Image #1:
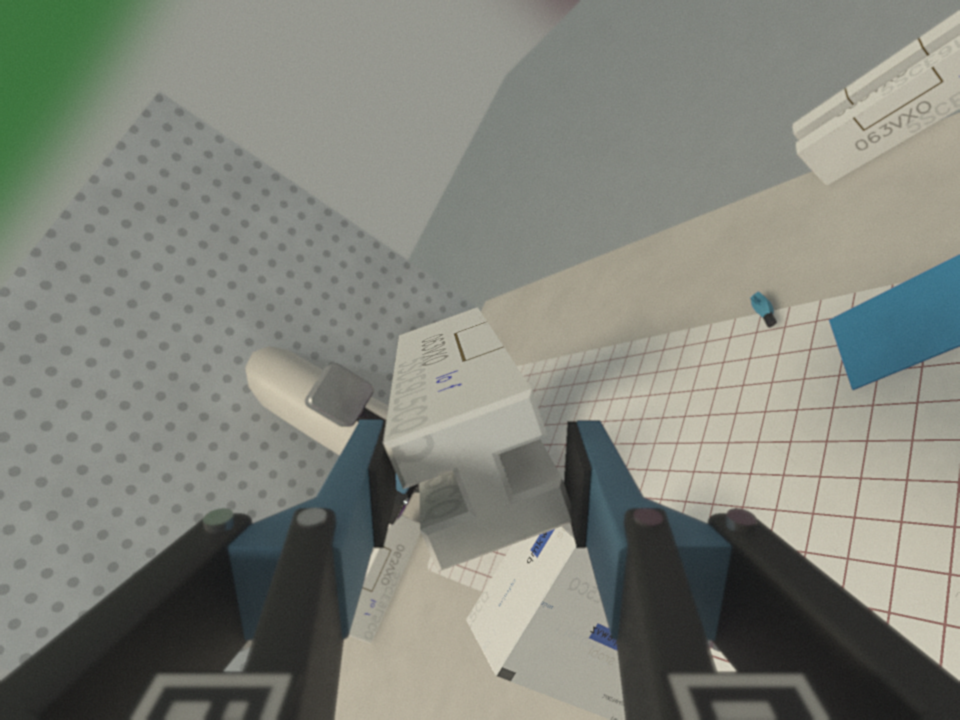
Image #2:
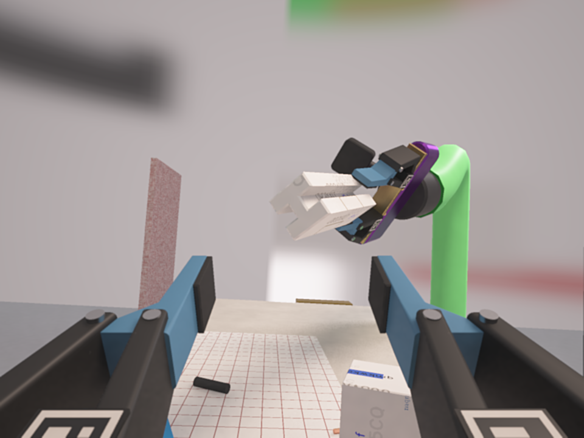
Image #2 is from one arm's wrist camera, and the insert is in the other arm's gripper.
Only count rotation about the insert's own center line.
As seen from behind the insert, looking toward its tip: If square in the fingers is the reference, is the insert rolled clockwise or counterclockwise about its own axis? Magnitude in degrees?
counterclockwise, 19.1°
